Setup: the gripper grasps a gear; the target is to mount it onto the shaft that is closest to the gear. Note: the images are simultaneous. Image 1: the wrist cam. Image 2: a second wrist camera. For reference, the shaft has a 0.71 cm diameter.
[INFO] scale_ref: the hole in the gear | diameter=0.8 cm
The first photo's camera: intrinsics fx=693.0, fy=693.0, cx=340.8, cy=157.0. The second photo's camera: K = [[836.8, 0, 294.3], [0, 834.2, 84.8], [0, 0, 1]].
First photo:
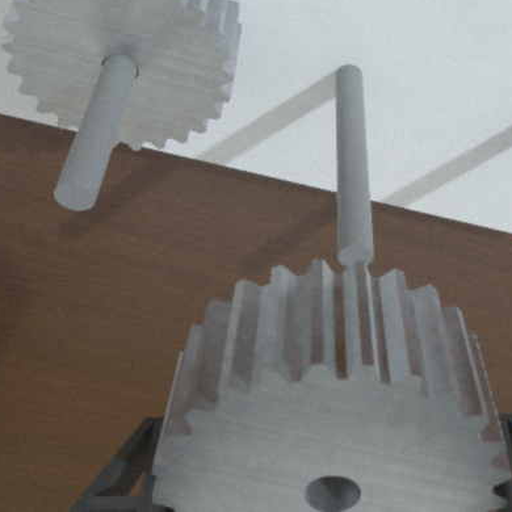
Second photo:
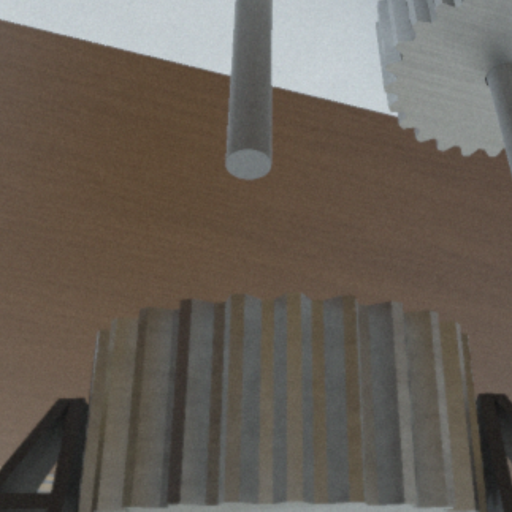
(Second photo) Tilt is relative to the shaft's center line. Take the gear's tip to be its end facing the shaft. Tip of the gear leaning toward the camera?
Yes
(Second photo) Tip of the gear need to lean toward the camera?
No
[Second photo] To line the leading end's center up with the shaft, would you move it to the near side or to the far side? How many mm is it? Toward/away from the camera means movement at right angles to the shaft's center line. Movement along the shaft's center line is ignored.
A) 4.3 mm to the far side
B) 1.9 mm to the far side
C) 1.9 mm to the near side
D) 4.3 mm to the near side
D
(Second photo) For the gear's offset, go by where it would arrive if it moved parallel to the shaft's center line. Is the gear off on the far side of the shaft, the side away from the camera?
Yes
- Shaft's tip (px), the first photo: [355, 256]
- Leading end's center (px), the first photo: [330, 379]
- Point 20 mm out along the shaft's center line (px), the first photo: [359, 346]
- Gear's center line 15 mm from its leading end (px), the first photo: [331, 458]
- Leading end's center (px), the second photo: [282, 348]
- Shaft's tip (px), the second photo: [248, 164]
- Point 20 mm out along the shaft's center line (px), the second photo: [245, 274]
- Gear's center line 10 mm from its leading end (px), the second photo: [282, 426]
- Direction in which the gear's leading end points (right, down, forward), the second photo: [-0.01, -0.86, 0.52]
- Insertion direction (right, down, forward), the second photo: [-0.02, -0.69, 0.72]
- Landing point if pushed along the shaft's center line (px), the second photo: [281, 182]
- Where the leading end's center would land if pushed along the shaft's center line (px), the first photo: [330, 242]
